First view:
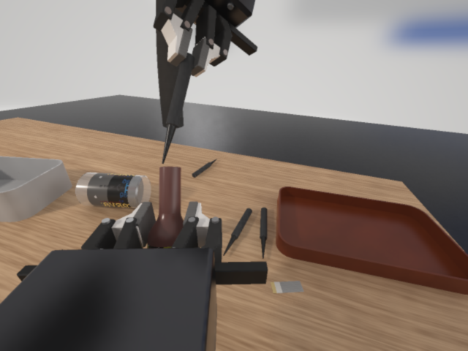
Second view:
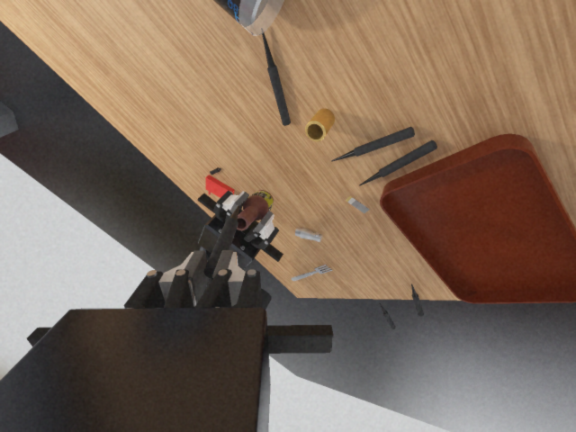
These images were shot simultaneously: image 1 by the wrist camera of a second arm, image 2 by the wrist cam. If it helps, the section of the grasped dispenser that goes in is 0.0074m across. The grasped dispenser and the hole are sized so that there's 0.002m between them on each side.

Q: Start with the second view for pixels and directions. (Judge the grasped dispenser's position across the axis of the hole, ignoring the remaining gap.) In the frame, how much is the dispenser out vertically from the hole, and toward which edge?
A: 19 mm, toward the top edge
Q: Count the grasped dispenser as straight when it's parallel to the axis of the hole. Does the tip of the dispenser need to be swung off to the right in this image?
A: Yes.
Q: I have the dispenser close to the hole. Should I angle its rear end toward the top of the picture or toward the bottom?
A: Top
